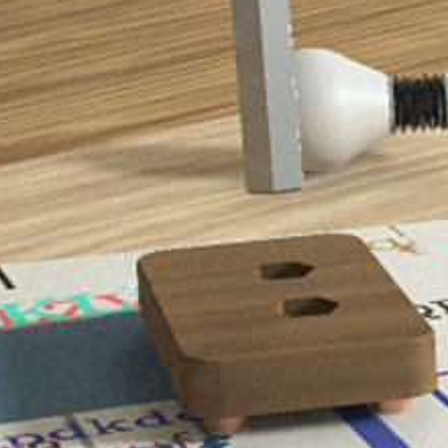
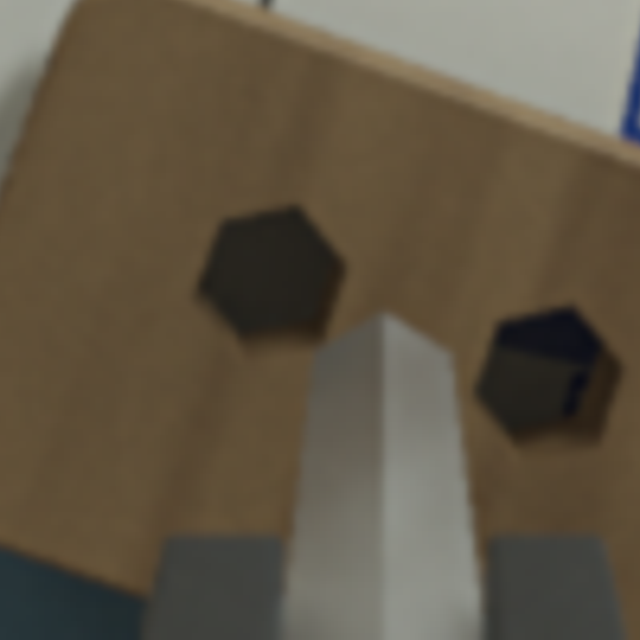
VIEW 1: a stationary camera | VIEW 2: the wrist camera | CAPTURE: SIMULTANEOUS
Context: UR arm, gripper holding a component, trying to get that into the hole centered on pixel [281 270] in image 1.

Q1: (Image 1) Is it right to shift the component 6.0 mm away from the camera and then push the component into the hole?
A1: No. Tilt the component's tail end 6° towards the camera, pivoting on its leading end. Twist it 19° clockwise, as seen from its tail end. Then make that move, and guide it straight in.

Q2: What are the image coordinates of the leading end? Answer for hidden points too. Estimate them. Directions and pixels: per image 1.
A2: (274, 190)

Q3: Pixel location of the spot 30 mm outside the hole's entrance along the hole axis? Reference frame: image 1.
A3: (267, 45)

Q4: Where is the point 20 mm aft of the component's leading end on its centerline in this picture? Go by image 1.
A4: (262, 34)

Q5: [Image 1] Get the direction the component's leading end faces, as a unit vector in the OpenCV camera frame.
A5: [0.08, 0.99, 0.08]

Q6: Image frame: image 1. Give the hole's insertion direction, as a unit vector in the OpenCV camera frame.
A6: [0.07, 0.98, 0.18]

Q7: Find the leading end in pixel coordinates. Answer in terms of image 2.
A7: (381, 394)

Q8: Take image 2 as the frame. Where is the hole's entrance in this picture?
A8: (270, 283)

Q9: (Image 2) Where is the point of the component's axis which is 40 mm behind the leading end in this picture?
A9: (382, 607)

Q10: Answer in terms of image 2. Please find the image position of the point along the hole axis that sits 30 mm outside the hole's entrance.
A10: (306, 417)

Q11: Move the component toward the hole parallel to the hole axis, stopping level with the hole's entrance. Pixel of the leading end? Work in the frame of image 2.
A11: (361, 340)

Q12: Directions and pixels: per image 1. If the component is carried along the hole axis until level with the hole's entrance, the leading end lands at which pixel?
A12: (280, 284)
